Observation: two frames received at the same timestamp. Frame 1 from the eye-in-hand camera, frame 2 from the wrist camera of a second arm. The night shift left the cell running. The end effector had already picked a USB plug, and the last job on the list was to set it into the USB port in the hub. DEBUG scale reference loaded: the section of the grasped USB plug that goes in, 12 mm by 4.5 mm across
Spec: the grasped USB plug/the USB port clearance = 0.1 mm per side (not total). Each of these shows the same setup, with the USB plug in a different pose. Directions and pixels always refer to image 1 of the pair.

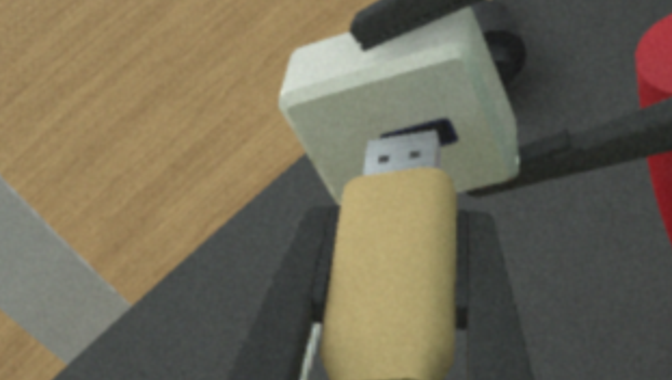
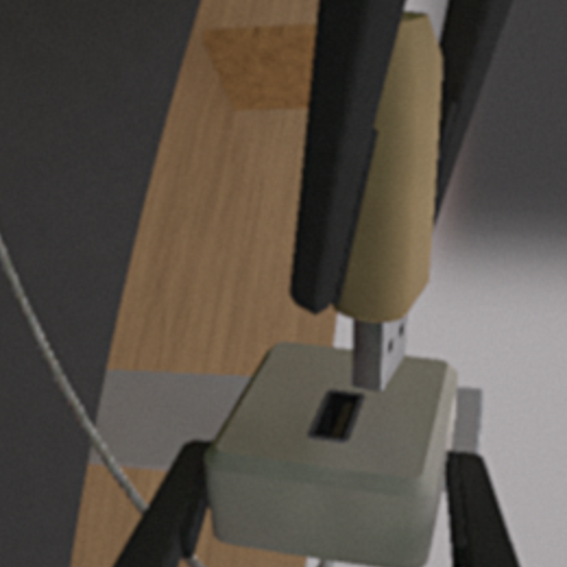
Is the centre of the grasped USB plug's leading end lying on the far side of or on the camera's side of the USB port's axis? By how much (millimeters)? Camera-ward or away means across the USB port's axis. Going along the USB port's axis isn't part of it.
5.7 mm to the camera's side
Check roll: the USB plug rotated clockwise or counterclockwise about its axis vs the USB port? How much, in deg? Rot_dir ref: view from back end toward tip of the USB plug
7.9 degrees clockwise
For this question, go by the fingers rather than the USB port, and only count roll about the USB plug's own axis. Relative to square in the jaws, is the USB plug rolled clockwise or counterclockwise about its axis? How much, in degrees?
13.4 degrees counterclockwise

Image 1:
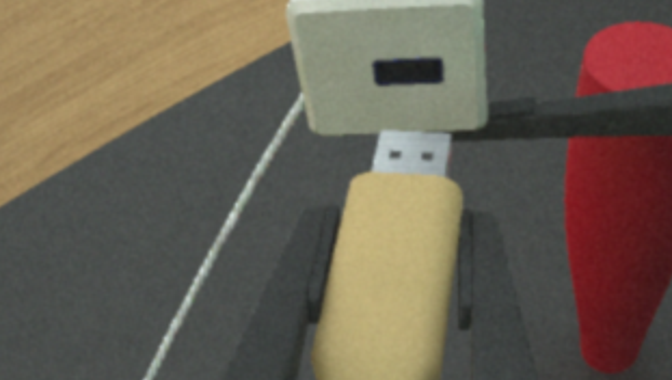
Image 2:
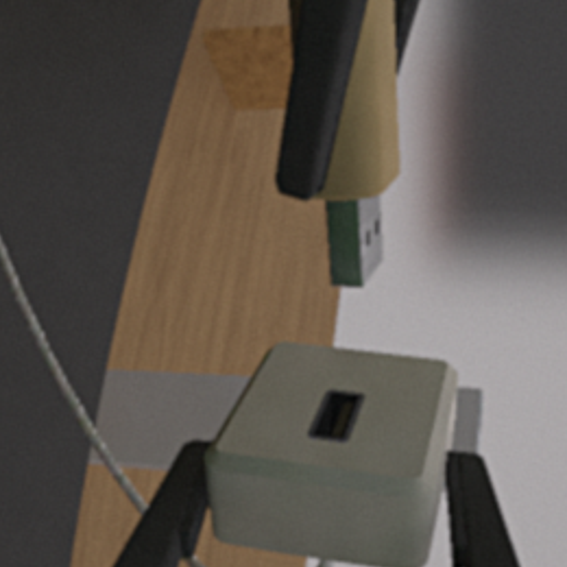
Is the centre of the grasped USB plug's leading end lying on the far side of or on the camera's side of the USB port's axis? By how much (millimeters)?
3.8 mm to the camera's side
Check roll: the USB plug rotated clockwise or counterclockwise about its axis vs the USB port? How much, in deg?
1.7 degrees clockwise
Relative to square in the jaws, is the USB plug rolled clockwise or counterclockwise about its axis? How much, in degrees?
3.8 degrees counterclockwise

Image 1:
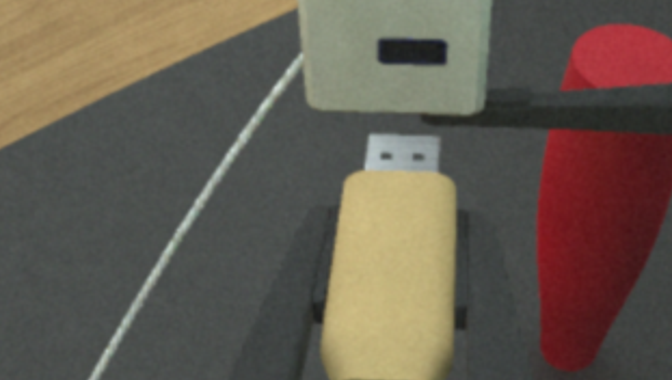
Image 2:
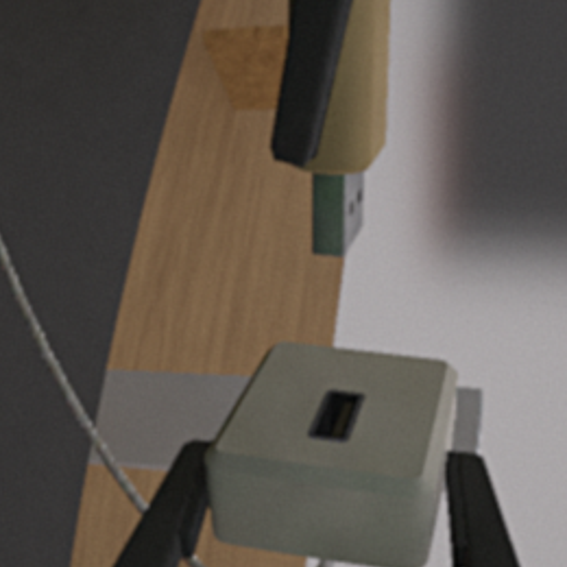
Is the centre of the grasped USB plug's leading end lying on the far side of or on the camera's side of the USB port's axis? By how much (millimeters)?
0.0 mm
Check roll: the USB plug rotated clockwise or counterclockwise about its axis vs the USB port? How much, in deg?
0.0 degrees
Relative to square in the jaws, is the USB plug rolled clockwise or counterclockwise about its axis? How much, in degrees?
0.0 degrees

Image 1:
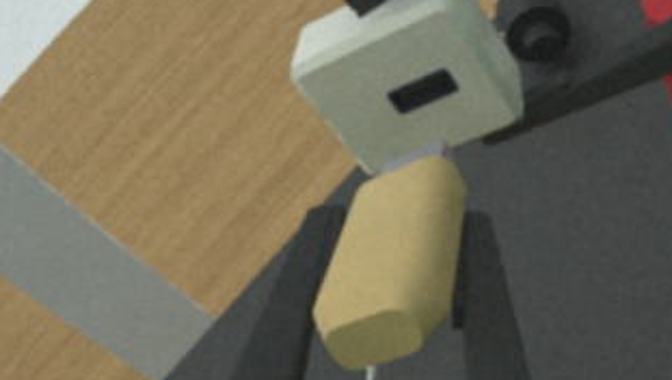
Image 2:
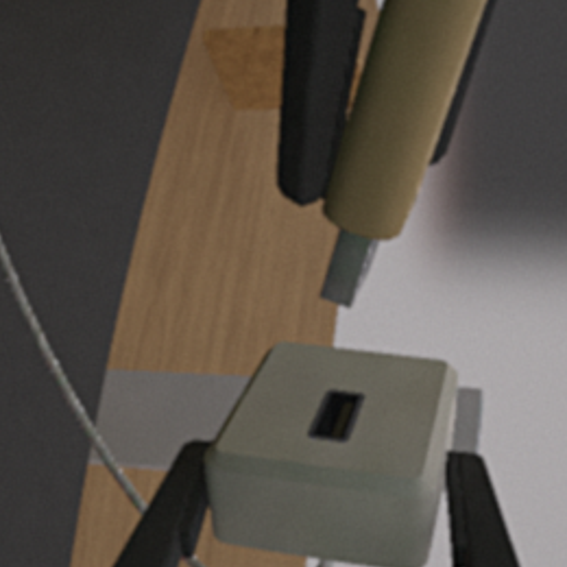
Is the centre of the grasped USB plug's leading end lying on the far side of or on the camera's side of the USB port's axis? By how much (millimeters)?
1.7 mm to the camera's side
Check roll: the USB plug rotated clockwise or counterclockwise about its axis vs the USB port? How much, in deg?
1.1 degrees clockwise
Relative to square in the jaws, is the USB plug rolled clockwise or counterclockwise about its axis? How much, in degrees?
28.9 degrees counterclockwise
